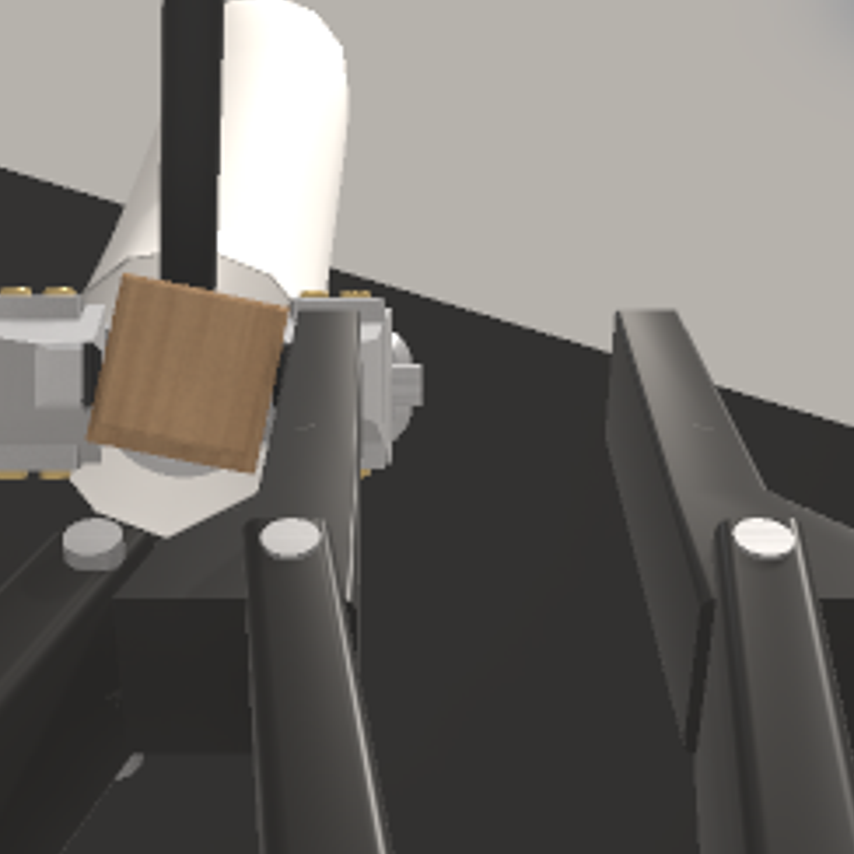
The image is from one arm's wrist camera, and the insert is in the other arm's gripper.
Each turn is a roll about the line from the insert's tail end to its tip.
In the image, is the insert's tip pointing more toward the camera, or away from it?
toward

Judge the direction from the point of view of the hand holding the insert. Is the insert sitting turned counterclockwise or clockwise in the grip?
counterclockwise
